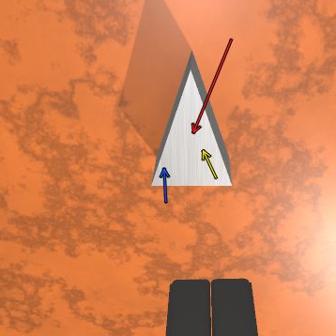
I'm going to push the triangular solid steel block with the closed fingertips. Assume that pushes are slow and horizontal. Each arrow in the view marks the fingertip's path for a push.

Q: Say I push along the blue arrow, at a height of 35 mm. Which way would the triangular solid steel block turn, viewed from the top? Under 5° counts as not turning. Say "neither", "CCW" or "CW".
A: CW
